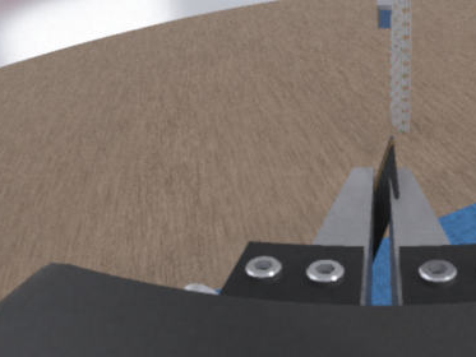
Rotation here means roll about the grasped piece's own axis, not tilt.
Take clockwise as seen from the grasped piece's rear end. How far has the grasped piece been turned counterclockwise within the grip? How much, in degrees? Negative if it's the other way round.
-18

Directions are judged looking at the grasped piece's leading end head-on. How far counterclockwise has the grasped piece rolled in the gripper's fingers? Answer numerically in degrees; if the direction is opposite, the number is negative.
18

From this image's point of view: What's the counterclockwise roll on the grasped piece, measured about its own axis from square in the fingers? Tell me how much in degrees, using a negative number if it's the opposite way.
-18
